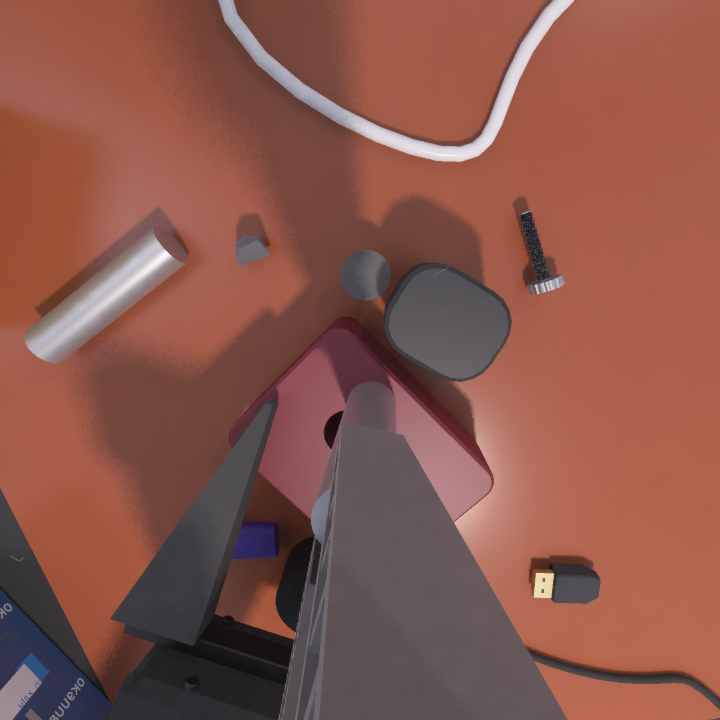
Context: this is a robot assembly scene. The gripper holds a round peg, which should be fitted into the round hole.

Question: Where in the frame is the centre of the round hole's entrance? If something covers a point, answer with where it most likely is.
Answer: (348, 433)

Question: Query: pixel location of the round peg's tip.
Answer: (371, 404)

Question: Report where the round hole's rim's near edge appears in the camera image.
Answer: (351, 410)

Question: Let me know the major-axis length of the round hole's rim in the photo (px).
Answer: 49 px

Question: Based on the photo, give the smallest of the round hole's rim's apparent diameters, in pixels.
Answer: 45 px

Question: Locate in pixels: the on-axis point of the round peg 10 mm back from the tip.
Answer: (370, 414)

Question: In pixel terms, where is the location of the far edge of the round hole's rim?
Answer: (345, 455)

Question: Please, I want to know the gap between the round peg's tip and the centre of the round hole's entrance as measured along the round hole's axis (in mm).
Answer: 0.5 mm

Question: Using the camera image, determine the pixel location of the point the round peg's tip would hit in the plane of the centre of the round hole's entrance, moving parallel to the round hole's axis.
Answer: (371, 404)

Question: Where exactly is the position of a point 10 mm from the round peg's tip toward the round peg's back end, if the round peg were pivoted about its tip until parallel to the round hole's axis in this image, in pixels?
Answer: (370, 413)

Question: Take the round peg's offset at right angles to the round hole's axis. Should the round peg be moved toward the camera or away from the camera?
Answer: away from the camera

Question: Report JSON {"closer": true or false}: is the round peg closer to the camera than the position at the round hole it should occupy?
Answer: {"closer": true}

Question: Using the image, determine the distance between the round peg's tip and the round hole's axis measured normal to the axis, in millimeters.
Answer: 15.4 mm
